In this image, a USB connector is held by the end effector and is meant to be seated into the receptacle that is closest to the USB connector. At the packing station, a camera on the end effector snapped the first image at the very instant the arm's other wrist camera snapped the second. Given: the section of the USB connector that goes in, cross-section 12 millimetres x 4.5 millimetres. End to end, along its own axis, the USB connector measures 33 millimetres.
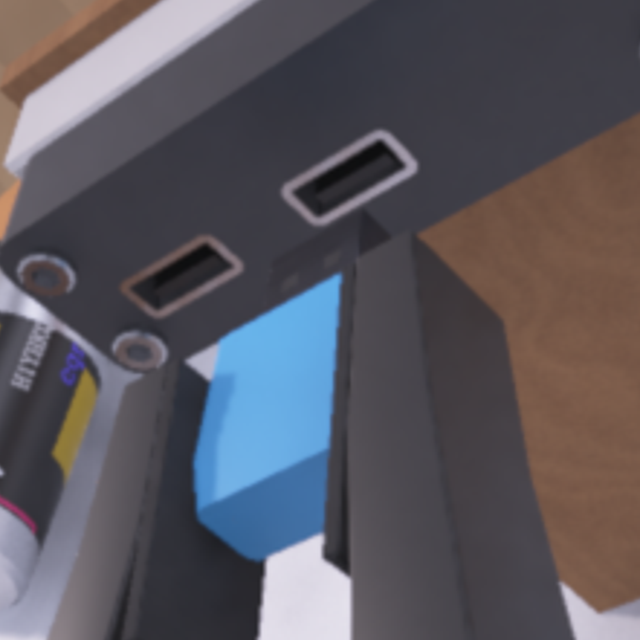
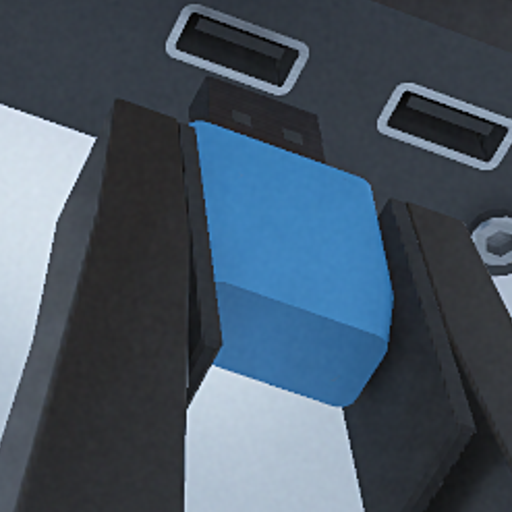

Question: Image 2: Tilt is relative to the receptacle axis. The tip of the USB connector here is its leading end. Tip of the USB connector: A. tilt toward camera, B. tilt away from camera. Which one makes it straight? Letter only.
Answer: B
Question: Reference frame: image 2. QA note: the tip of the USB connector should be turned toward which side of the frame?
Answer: Left
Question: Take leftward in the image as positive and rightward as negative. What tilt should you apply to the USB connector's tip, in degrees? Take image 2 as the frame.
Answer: 2°
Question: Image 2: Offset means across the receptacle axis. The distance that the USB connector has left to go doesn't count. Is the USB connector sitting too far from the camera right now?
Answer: Yes
